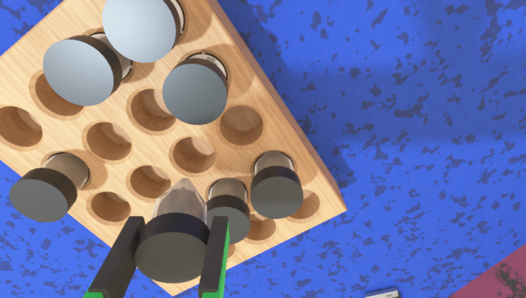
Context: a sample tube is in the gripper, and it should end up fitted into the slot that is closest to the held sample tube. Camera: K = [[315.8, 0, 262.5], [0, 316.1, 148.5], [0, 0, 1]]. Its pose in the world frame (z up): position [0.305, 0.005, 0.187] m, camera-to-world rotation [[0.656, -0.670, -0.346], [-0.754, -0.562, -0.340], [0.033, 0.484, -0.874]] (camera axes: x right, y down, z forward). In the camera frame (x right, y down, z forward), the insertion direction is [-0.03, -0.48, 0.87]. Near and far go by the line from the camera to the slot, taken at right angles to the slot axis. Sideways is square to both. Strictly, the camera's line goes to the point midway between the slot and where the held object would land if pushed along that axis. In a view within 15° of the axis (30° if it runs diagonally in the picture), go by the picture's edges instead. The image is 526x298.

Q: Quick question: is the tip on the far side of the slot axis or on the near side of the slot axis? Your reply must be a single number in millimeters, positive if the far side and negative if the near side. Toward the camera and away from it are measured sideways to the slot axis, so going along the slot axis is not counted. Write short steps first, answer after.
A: Tip at (185, 182), slot at (193, 157)
Gap along the axis ≈ 25.6 mm
Pushed straight in, it lands at (192, 157)
Its miss has a component of 0.2 px to the far side
Scale that way ≈ 1.44 px/mm
Offset = 0.2 / 1.44 = 0.1 mm
=> 0.1
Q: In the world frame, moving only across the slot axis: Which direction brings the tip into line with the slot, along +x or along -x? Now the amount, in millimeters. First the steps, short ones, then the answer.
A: Move right ≈ 0.4 mm, along [0.35, -0.94, 0.00]
Move to the far side ≈ -0.2 mm, along [-0.94, -0.35, 0.00]
x: 0.4 × 0.35 + -0.2 × -0.94 = 0.3 mm
=> +x, 0.3 mm
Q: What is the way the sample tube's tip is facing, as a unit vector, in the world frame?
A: [-0.04, 0.08, -1.00]
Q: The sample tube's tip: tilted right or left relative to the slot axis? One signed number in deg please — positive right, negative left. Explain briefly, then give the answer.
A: Tip at (185, 182)
30 mm back along its center line: (178, 222)
If it were straight, that would be at (172, 222)
The difference has a component of 6.4 px right
At about 2.34 px/mm, that's 6.4 / 2.34 = 2.7 mm
Its back end leans asin(2.7 / 30) = 5° that way, so its tip points left
=> -5
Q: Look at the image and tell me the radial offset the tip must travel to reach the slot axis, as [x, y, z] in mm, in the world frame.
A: [0.3, -0.3, 0.0]
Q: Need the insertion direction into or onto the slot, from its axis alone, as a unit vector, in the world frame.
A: [0.00, 0.00, -1.00]
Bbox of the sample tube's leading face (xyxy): [179, 177, 190, 186]
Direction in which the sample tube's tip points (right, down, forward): [-0.12, -0.50, 0.86]
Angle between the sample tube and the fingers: 7°
